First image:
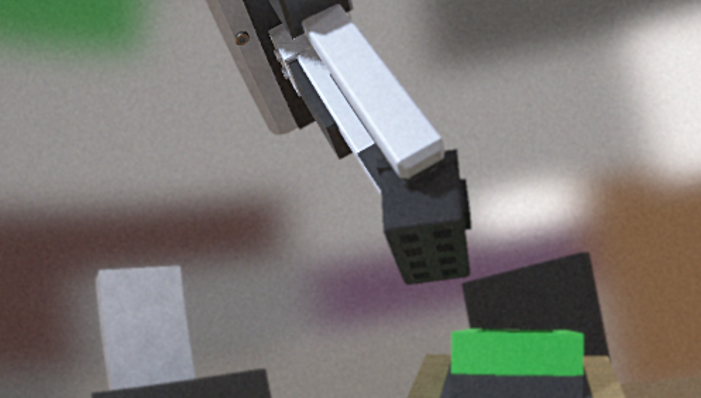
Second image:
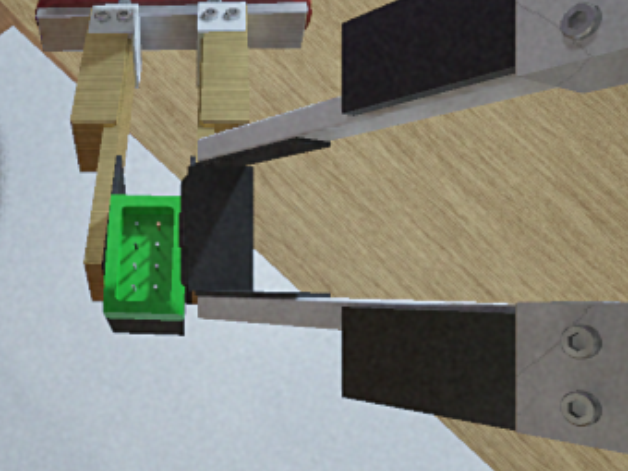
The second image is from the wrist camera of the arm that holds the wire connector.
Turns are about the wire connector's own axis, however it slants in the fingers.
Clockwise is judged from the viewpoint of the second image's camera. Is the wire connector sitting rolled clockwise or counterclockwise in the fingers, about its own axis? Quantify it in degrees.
0°
